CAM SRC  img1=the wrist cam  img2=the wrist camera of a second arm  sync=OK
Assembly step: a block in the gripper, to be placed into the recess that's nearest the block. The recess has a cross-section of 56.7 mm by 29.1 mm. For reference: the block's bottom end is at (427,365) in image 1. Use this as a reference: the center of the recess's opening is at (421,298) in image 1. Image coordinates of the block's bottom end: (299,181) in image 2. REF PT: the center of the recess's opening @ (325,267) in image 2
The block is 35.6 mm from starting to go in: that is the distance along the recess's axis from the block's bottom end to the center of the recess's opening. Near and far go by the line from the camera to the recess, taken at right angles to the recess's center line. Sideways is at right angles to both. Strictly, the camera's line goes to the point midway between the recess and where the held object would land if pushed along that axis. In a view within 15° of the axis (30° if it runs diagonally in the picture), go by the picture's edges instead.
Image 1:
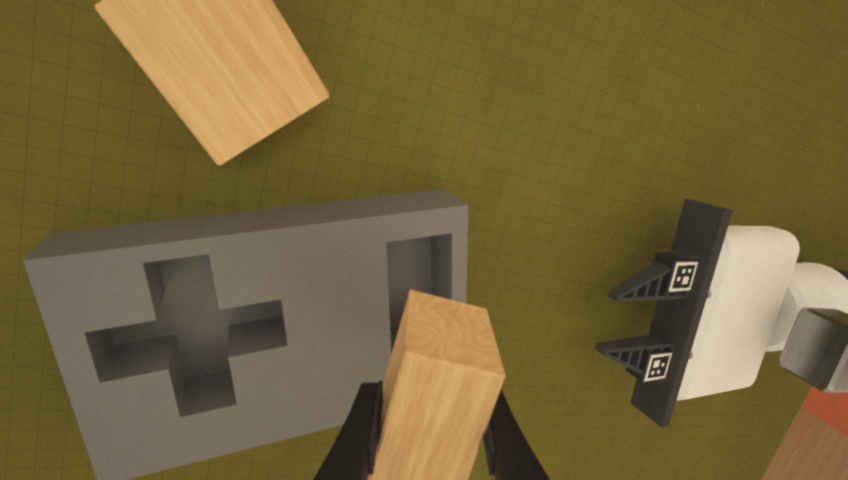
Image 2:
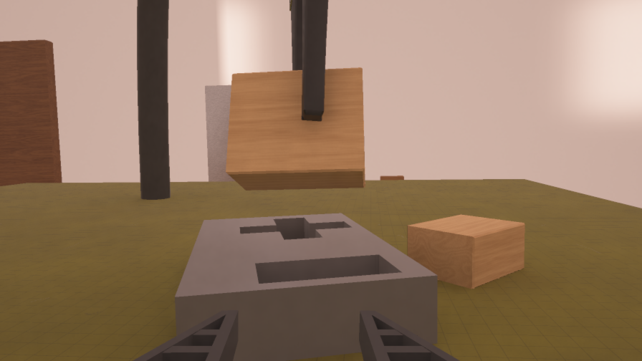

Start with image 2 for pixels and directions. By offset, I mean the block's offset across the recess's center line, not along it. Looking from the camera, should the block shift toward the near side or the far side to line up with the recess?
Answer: Near side

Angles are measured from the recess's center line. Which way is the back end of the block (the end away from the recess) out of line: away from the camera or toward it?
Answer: Away from the camera

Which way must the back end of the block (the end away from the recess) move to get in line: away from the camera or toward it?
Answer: Toward it

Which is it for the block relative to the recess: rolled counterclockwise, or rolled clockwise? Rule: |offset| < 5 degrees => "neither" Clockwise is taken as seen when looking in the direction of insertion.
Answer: Clockwise

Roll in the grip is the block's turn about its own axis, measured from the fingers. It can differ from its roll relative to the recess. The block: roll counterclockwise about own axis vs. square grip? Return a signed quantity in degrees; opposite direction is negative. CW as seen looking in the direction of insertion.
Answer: -15

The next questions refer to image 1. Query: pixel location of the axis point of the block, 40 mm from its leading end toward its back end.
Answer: (428,435)

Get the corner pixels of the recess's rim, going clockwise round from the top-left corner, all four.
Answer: (386,242), (452,233), (451,346), (391,359)

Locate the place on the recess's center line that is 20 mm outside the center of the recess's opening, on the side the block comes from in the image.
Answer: (437,320)

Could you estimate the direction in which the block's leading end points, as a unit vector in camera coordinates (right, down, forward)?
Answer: [0.00, -0.28, 0.96]

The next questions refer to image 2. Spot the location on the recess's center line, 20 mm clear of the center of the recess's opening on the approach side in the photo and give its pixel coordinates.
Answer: (324,220)

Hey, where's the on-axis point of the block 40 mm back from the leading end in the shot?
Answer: (301,96)

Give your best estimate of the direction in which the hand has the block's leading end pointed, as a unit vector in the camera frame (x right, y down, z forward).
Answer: [0.00, 0.96, -0.27]

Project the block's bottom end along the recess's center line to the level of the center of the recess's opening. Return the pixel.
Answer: (301,262)

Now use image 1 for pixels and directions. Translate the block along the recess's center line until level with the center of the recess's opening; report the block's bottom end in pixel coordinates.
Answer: (399,319)
